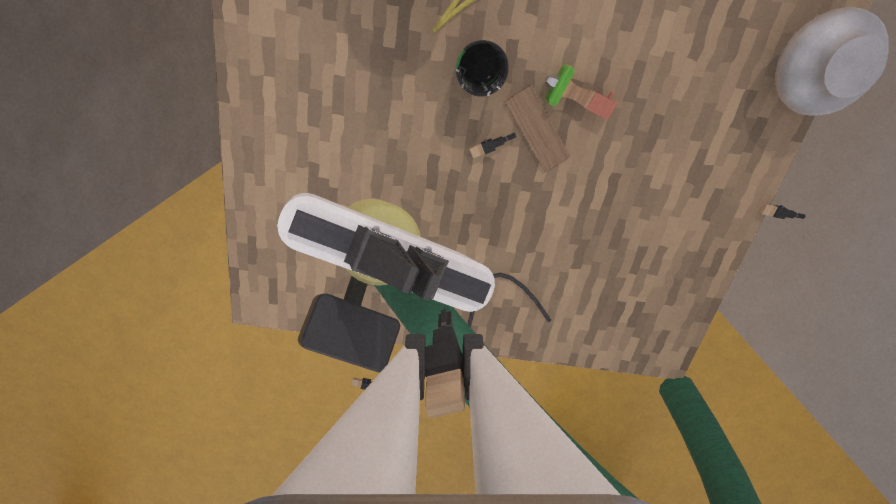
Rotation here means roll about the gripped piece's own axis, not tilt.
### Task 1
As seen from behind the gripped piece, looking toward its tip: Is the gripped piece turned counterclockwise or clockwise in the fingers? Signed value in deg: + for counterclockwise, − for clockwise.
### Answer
17.4
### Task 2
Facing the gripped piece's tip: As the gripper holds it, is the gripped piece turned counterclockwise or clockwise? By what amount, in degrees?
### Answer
Clockwise, 17.4°
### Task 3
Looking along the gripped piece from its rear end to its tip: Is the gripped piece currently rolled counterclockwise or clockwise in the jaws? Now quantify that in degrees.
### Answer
Counterclockwise, 17.4°
